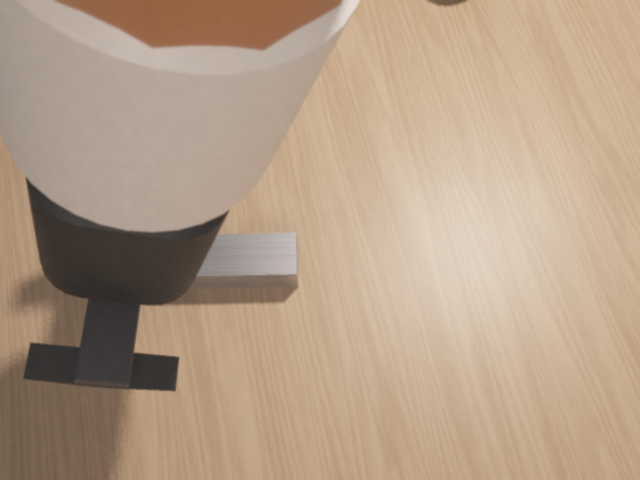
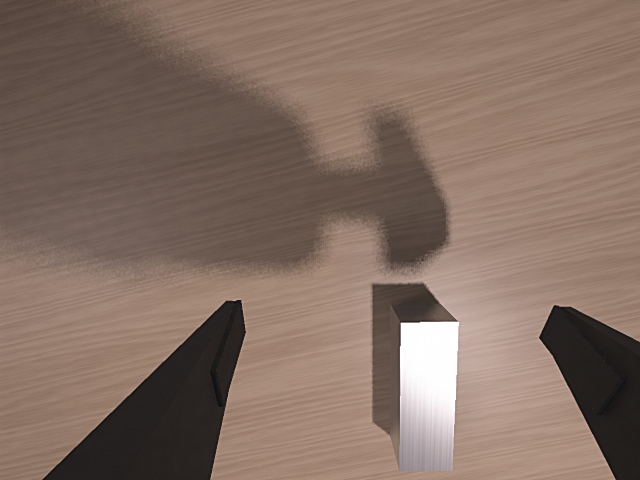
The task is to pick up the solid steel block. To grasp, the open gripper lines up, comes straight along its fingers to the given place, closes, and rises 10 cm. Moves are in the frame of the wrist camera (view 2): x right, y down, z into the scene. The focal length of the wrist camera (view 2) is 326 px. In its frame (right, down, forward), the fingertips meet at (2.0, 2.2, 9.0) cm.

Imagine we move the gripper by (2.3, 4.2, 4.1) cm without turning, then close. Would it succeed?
Yes.
